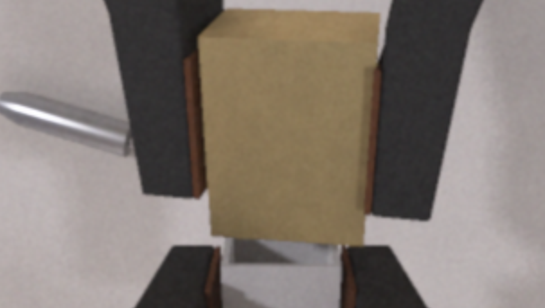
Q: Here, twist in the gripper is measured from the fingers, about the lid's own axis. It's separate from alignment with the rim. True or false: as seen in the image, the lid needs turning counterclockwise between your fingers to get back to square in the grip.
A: False
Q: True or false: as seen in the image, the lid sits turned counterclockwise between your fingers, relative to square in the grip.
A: True
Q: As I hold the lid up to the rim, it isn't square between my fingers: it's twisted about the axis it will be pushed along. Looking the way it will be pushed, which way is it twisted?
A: Counterclockwise
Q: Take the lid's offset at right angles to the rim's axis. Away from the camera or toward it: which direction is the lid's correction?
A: Away from the camera.
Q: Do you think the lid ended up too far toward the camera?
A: Yes
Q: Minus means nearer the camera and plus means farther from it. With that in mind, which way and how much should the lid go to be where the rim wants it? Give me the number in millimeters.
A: +2.1 mm
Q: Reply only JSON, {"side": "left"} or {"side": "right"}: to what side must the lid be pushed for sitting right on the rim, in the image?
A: {"side": "left"}
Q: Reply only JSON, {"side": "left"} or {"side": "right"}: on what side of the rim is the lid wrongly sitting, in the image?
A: {"side": "right"}
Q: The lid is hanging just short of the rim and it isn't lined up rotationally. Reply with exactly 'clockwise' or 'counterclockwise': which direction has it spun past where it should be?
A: clockwise
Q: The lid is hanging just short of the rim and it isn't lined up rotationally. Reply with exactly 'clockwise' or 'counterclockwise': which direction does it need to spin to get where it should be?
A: counterclockwise
